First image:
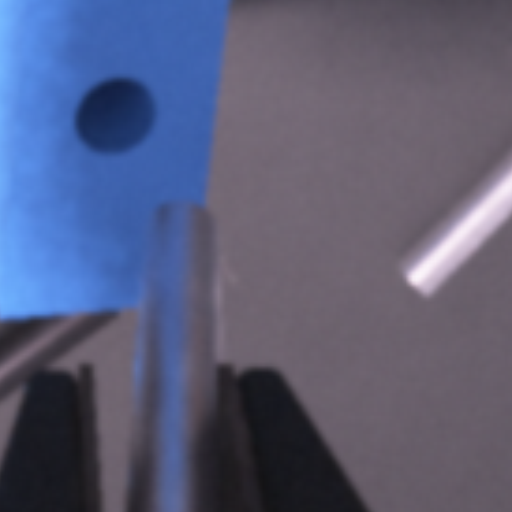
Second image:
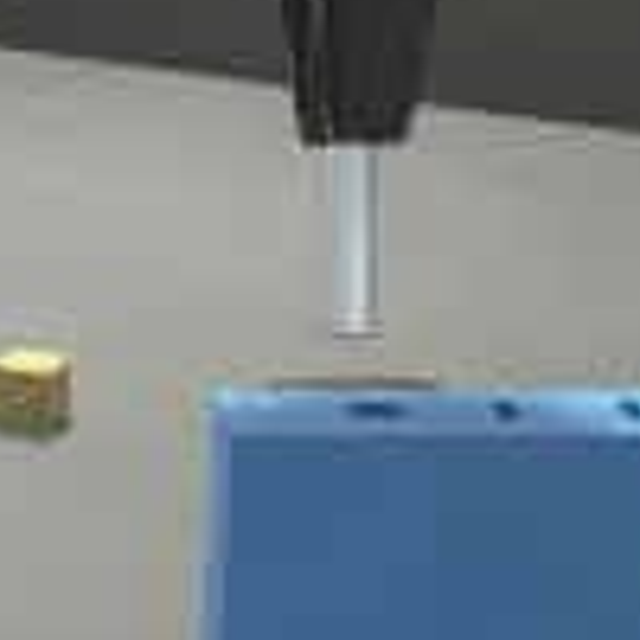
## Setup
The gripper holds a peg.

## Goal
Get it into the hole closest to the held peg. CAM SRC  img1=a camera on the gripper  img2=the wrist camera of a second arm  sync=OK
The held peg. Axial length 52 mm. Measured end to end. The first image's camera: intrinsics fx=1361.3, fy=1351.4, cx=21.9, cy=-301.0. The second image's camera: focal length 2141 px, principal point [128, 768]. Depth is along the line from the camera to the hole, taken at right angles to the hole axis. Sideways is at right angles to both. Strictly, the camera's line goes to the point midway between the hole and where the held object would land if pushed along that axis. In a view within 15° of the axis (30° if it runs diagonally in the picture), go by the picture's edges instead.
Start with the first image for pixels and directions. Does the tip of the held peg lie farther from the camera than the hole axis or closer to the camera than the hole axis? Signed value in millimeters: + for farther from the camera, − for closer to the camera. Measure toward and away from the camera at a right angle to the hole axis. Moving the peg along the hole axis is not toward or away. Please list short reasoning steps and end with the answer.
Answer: The first image: tip at [181, 234], hole at [115, 116]
The second image: tip at [349, 334], hole at [377, 410]
Let g be the gap along the axis, d the offset away from the first image's camera, and s the offset to the right in the first image
s ≈ 0.1 mm
In the first image it looks 11.2 mm out along the axis: 0.56 g + 0.83 d = 11.2
In the second image it looks 9.4 mm out along the axis: 0.96 g - 0.2 d - 0.22 s = 9.4
Solving: g = 11.1 mm, d = 6.0 mm
Answer: 6.0

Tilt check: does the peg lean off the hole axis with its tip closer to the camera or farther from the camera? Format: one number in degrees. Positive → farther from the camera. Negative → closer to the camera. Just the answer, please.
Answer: 10

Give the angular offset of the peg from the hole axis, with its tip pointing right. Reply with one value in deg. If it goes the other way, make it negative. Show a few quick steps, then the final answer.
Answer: Tip at [181, 234]
20 mm back along its center line: [177, 398]
If it were straight, that would be at [272, 398]
The difference has a component of 83.4 px left
At about 13.96 px/mm, that's 83.4 / 13.96 = 6.0 mm
Its tail end leans asin(6.0 / 20) = 17° that way, so its tip points right
Answer: 17
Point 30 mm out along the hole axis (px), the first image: [233, 330]
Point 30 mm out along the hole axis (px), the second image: [395, 180]
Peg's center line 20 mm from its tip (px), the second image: [348, 174]
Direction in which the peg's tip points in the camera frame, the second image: [0.02, 0.99, 0.12]
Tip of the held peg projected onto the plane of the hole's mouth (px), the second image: [343, 418]
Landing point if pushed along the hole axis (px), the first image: [143, 163]

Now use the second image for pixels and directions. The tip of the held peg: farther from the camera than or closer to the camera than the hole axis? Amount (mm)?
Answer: Closer, 4.1 mm

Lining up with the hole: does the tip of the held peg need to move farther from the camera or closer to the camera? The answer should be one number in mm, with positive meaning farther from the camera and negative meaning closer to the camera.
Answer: 4.1
